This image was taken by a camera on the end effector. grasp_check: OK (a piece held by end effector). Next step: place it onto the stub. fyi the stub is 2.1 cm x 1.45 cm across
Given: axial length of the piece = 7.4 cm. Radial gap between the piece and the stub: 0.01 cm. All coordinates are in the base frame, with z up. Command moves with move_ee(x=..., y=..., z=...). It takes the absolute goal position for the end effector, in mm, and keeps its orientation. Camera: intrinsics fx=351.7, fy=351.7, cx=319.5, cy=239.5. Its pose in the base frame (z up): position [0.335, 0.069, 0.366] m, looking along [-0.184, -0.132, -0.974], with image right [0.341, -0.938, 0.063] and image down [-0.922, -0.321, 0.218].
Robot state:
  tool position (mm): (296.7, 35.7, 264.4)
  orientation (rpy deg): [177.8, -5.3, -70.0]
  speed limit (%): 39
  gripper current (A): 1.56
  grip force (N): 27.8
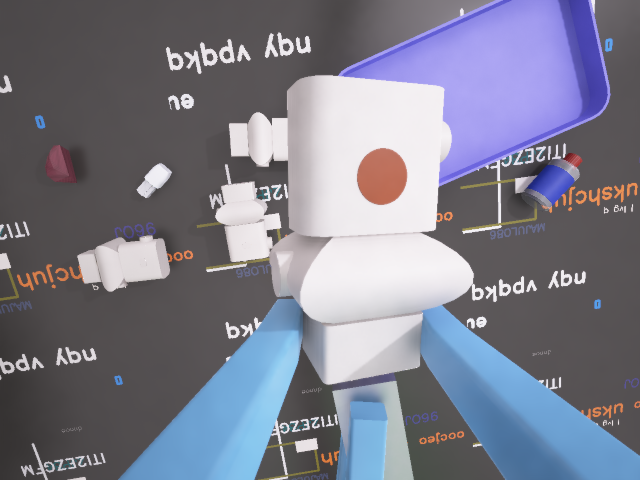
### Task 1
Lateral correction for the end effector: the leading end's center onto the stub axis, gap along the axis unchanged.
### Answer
move_ee(x=296.6, y=34.4, z=249.3)
